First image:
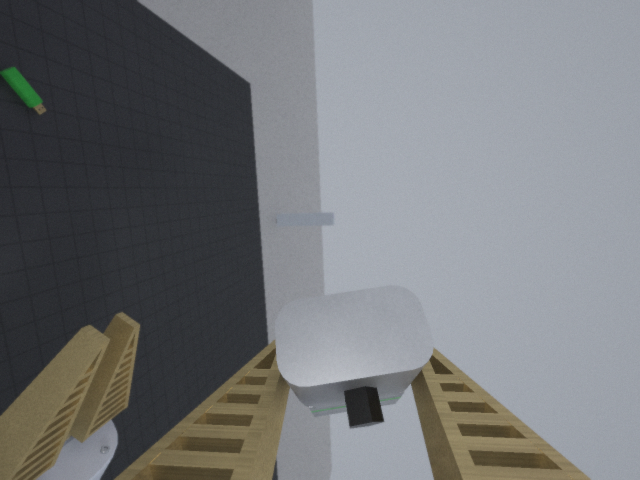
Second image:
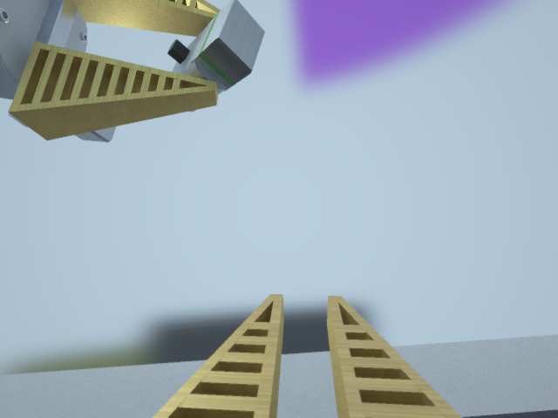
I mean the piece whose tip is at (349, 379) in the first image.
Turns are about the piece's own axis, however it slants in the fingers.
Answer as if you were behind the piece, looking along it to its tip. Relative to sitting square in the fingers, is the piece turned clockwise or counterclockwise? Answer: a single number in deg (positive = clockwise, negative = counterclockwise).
-10
